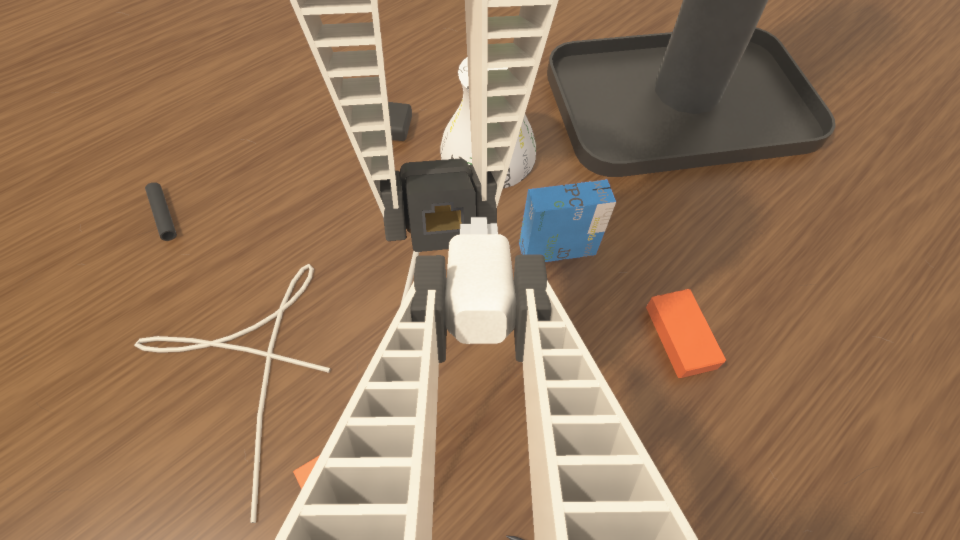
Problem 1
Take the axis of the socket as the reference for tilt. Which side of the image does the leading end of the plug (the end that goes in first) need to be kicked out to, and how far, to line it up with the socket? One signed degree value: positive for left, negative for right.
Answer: 8°
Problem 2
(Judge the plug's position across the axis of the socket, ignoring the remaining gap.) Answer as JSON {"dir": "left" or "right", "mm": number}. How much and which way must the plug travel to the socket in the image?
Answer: {"dir": "left", "mm": 10.0}
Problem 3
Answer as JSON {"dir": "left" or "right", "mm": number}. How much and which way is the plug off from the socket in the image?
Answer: {"dir": "right", "mm": 10.0}
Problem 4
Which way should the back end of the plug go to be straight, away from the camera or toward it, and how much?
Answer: Away from the camera, 3 degrees.
